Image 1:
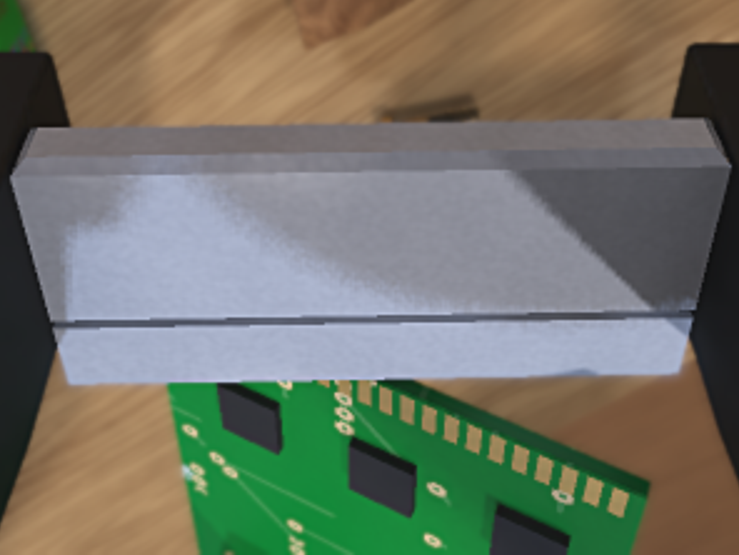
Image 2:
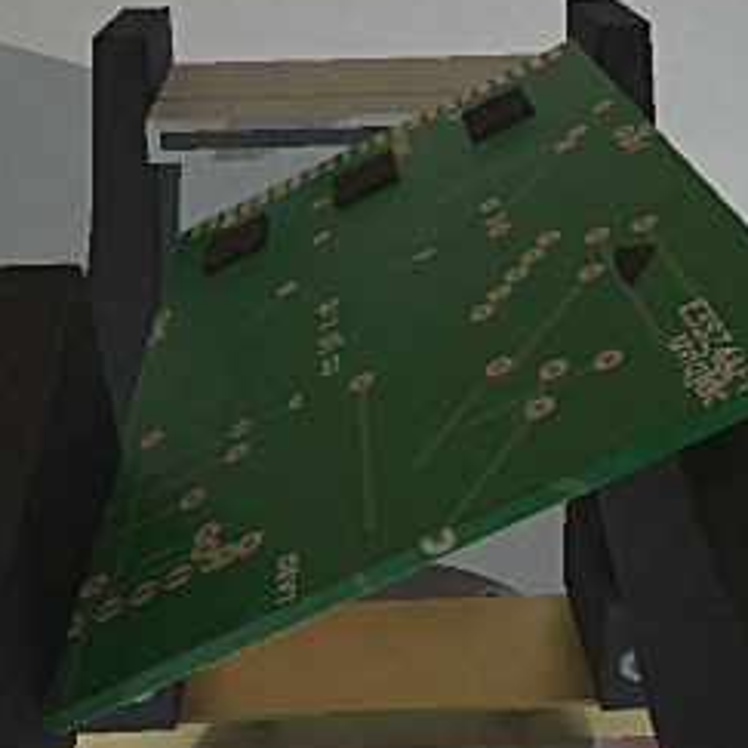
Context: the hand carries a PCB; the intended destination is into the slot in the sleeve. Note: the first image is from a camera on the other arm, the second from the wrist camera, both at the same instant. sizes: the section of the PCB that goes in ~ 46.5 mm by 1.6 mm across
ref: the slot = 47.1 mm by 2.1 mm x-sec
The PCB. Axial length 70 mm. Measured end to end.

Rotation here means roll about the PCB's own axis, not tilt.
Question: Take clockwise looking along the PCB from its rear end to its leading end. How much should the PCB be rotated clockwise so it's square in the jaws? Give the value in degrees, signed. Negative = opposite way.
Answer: 25.8
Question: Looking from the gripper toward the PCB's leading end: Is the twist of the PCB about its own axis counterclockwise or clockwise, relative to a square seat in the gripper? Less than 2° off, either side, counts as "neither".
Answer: Counterclockwise
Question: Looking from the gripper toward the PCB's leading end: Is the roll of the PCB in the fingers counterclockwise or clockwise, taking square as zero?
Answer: Counterclockwise
